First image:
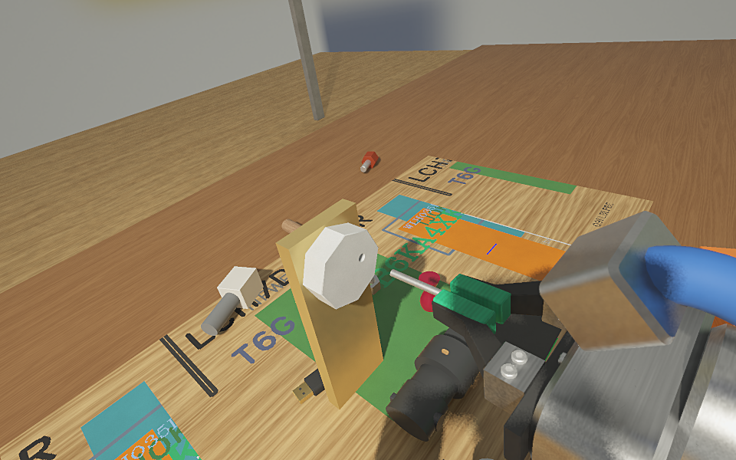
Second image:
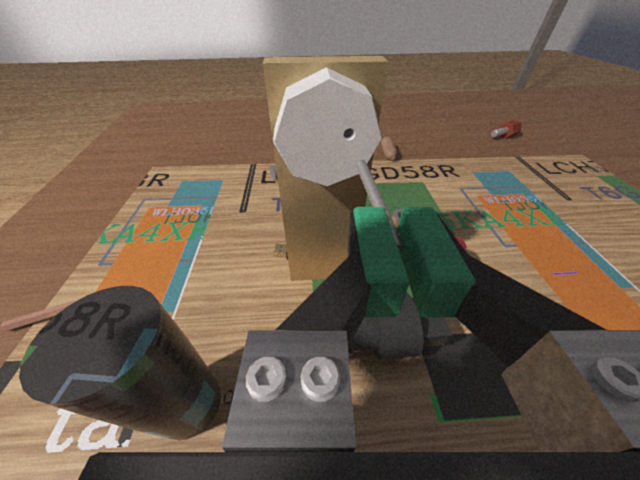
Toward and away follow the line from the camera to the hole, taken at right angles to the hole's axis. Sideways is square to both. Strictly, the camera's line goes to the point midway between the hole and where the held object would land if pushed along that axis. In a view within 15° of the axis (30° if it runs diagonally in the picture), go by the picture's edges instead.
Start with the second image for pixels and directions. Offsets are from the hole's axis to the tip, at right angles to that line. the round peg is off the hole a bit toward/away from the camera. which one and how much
away, 3.8 mm
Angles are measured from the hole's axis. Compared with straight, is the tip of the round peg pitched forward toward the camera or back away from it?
The tip is pitched forward toward the camera.
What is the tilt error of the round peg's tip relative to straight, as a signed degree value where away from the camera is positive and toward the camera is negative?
-5.8°
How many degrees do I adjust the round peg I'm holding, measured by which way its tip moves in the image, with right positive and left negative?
2.2°
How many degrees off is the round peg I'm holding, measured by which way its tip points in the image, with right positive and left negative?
-2.2°
